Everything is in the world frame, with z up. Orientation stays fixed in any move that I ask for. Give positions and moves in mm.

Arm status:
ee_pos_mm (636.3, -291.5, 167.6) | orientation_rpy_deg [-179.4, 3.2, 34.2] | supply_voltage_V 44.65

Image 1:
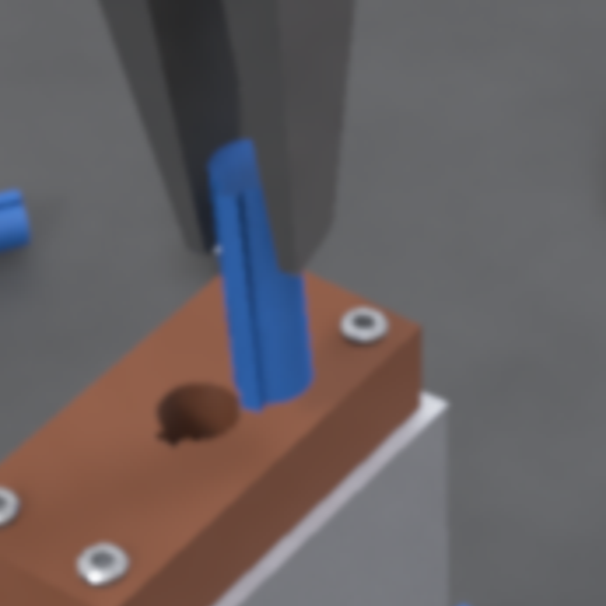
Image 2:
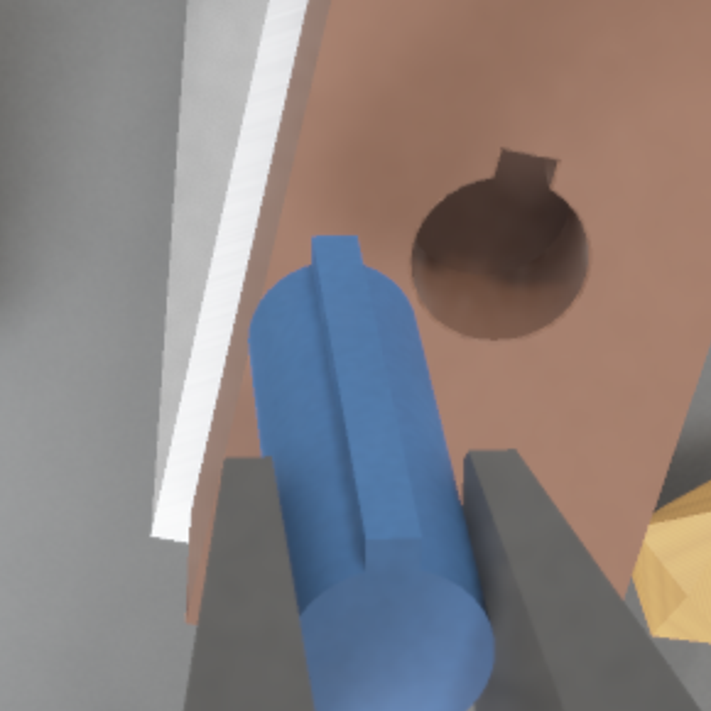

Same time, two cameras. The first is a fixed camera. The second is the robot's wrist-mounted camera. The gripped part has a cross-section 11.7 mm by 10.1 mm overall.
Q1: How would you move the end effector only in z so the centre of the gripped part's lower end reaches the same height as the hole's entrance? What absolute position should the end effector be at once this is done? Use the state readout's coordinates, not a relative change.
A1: (636.3, -291.5, 159.0)
